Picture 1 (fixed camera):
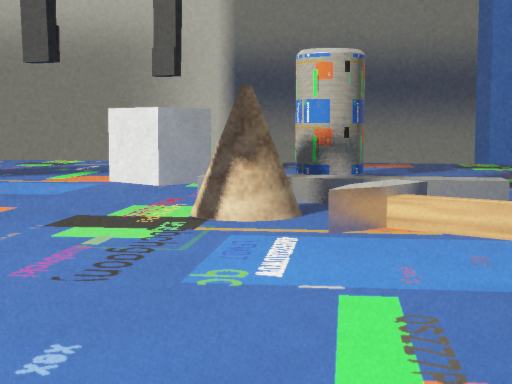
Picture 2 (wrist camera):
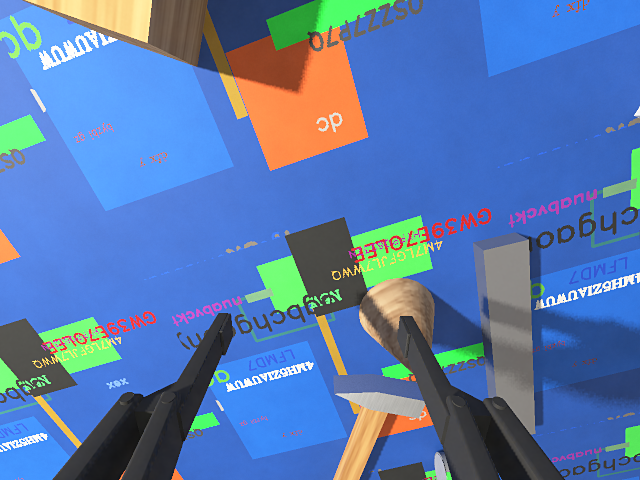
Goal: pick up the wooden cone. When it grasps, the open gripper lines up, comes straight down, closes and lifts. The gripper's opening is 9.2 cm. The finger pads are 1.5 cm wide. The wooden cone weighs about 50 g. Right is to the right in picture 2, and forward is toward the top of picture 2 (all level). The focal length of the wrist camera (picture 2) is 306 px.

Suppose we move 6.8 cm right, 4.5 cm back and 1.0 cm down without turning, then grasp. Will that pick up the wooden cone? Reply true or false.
true

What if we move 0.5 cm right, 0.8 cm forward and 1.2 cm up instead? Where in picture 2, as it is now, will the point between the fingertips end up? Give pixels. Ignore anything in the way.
(325, 326)

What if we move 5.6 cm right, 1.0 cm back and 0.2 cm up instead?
(416, 342)
